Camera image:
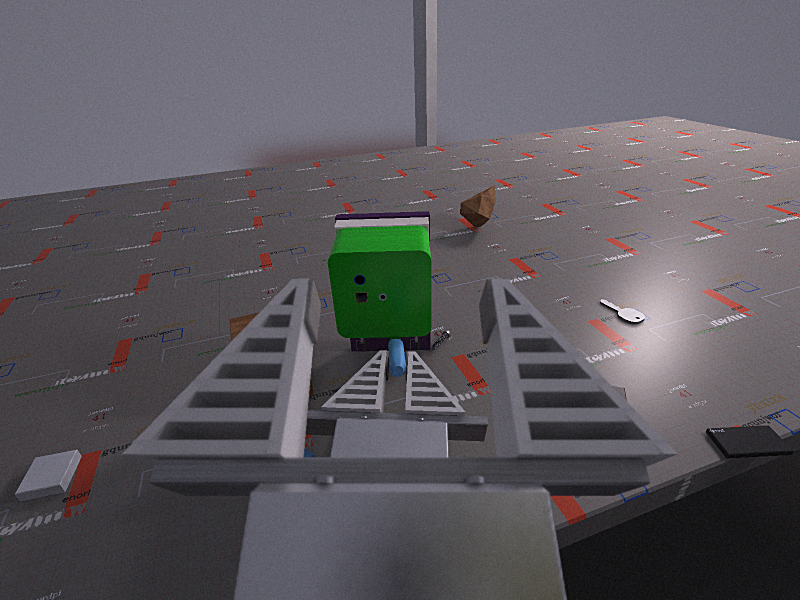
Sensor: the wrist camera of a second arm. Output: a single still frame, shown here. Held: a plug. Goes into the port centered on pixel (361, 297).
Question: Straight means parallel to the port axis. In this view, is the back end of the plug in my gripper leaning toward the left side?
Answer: No
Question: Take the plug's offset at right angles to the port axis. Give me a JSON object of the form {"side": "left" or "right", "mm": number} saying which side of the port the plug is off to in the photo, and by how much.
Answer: {"side": "right", "mm": 28.5}
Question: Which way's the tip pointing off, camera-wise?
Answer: Away from the camera.
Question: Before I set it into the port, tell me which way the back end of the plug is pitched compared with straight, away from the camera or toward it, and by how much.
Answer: Toward the camera by 15°
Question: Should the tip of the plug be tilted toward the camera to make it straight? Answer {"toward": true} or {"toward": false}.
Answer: {"toward": true}
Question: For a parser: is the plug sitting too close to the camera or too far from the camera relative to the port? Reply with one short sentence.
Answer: It is too far from the camera.
